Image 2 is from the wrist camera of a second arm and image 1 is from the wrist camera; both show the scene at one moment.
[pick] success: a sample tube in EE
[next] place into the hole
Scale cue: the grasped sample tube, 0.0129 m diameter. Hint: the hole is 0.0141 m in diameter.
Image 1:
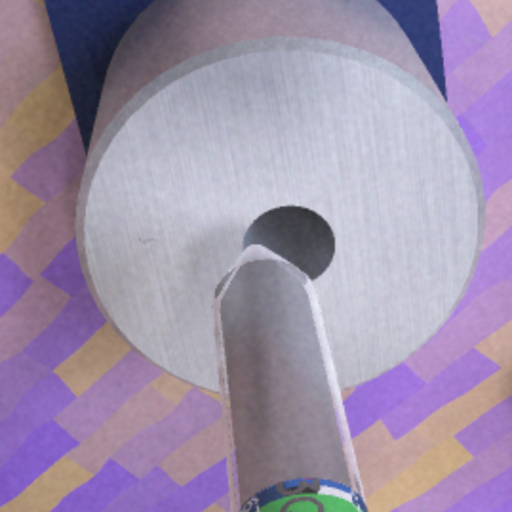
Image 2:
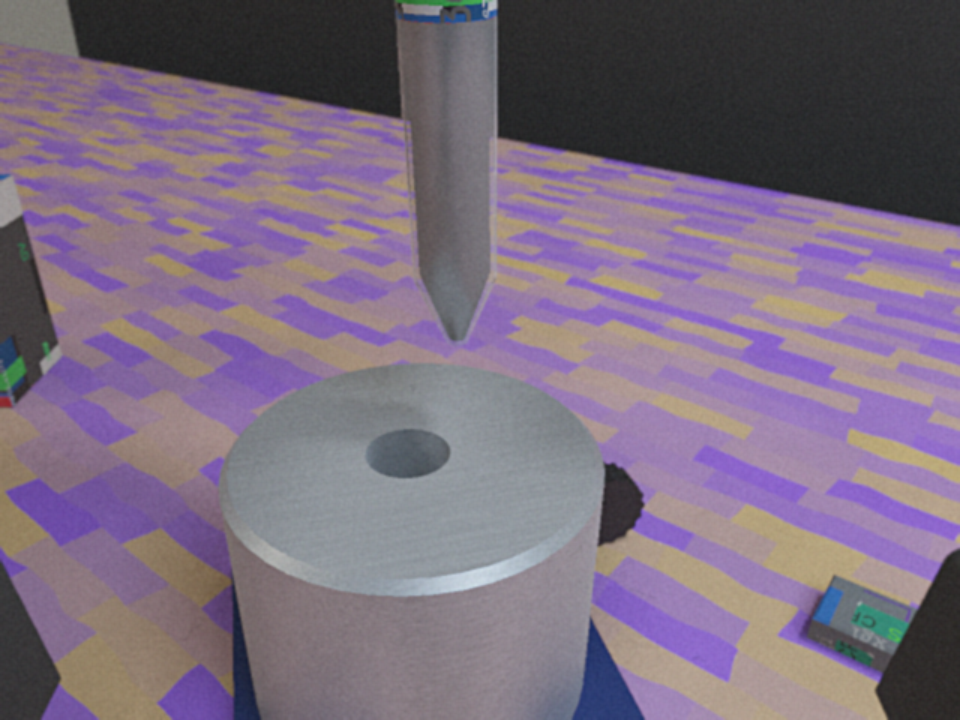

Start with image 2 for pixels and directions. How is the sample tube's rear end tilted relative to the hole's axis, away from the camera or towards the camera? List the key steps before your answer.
If it were straight, the sample tube would be seen about 63° from end-on
It's seen about 60° from end-on
Its rear end leans 63 - 60 = 3° towards the camera, so its tip points away from the camera
=> Towards
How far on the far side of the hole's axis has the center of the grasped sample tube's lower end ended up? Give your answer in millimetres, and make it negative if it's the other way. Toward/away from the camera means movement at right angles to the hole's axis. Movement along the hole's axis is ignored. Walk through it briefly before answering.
Image 2: tip at (457, 341), hole at (407, 452)
Image 1: tip at (255, 254), hole at (289, 247)
Let g be the gap along the axis, d the offset away from image 2's camera, and s the offset to the right in image 2
s ≈ 8.4 mm
In image 2 it looks 17.5 mm out along the axis: 0.82 g + 0.57 d - 0.02 s = 17.5
In image 1 it looks -4.5 mm across the axis (right is positive): -0.98 d + 0.2 s = -4.5
Solving: g = 17.2 mm, d = 6.3 mm
=> +6.3
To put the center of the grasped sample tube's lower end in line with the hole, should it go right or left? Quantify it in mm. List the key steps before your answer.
Tip at (457, 341), hole at (407, 452)
Gap along the axis ≈ 17.2 mm
Pushed straight in, it lands at (457, 430)
Its miss has a component of 50.0 px right
Scale that way ≈ 5.94 px/mm
Offset = 50.0 / 5.94 = 8.4 mm
=> 8.4 mm left
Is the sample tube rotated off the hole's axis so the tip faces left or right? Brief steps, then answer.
Tip at (457, 341)
30 mm back along its center line: (451, 158)
If it were straight, that would be at (456, 155)
The difference has a component of 5.5 px left
At about 7.0 px/mm, that's 5.5 / 7.0 = 0.8 mm
Its rear end leans asin(0.8 / 30) = 2° that way, so its tip points right
=> Right
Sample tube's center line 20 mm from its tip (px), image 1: (271, 345)
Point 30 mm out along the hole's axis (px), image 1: (306, 365)
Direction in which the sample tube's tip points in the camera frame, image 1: [-0.01, -0.60, 0.80]
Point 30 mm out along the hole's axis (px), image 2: (401, 283)
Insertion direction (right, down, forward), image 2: [-0.01, 0.88, 0.48]
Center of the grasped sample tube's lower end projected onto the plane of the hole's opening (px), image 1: (249, 196)
